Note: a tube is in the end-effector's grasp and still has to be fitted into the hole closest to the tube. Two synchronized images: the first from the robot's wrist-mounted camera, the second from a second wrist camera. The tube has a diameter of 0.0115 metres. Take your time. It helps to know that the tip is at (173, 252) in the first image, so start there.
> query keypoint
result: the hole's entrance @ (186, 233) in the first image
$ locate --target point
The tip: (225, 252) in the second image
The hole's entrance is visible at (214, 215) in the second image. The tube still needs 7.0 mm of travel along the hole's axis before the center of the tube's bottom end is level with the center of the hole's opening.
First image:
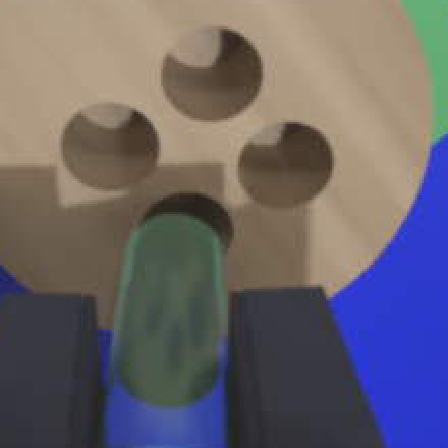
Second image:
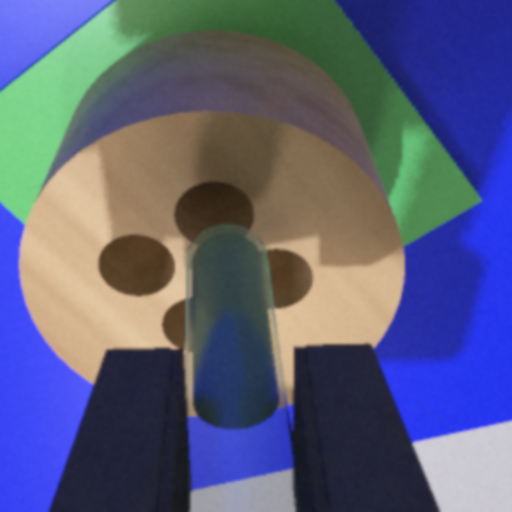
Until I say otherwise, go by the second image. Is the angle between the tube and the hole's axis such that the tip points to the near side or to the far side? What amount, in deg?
near side, 4 degrees

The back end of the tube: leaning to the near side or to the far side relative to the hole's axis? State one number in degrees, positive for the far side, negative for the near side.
4

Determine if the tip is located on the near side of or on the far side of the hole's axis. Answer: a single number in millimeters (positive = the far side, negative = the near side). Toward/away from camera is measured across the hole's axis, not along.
1.5

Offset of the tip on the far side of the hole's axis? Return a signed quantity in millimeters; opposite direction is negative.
1.5

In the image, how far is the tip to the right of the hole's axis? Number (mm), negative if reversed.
1.8

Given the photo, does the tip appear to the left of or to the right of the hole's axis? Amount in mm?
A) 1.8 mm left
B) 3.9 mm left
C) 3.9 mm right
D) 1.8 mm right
D
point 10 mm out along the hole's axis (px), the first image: (189, 276)
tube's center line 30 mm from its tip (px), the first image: (166, 403)
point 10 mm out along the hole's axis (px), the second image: (213, 257)
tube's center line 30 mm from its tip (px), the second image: (239, 448)
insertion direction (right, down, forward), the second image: [0.00, -0.43, 0.90]
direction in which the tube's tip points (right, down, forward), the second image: [-0.05, -0.50, 0.87]
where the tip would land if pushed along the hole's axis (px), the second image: (225, 223)
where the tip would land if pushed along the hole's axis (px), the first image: (172, 223)
